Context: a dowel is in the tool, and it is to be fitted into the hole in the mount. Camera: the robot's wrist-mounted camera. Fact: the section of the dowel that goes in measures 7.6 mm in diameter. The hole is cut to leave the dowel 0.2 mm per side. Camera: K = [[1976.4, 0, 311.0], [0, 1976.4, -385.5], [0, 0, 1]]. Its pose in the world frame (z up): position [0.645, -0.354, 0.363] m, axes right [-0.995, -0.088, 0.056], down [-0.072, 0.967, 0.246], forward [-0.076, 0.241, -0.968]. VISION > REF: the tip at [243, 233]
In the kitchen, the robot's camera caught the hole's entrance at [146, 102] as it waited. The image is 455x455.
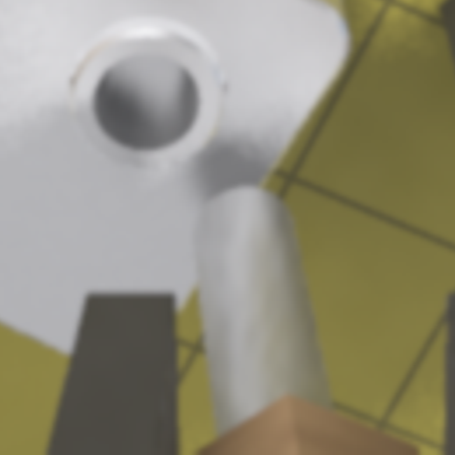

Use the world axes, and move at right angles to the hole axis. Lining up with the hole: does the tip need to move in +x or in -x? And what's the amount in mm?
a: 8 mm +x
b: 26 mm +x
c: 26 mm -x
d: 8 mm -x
a

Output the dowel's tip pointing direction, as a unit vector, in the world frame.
[0.06, 0.03, -1.00]

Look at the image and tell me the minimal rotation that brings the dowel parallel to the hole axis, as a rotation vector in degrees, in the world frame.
[-2, 4, 0]

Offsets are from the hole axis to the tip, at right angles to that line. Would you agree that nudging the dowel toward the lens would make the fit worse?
No

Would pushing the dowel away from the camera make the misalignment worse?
Yes

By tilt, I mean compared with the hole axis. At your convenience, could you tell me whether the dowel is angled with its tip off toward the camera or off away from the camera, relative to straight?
Away

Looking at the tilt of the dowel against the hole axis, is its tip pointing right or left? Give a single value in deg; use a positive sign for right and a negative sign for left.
-4

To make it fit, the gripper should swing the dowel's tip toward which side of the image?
Right

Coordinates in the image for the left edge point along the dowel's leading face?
[192, 236]

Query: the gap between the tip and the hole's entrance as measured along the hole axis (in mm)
2 mm

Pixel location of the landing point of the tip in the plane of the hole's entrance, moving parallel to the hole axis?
[242, 220]
